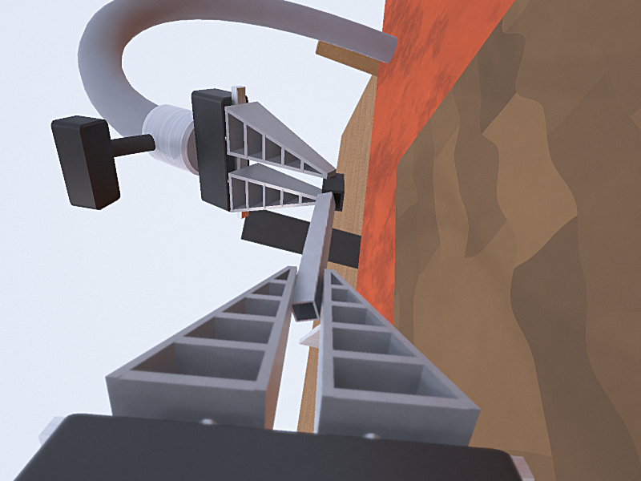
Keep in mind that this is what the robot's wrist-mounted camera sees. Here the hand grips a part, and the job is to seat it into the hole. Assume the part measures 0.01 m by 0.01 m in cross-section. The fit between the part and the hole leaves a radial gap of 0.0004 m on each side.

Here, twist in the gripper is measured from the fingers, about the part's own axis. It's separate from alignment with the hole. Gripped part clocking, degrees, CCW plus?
+18°
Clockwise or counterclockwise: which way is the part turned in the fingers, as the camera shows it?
counterclockwise
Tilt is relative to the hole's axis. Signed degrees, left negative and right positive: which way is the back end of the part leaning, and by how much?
-3°
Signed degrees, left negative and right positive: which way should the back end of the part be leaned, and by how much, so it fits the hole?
+3°
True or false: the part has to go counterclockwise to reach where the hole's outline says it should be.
False.
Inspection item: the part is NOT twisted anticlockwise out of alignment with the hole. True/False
False
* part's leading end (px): (326,200)
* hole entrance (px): (332,200)
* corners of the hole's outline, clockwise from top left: (324,192), (341,193), (339,208), (323,207)
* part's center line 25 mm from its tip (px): (323,217)
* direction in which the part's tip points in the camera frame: [0.09, -0.51, 0.85]
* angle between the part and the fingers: 9°
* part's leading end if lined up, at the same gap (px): (332,202)
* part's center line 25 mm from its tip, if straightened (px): (325,218)
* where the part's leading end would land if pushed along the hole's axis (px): (326,198)
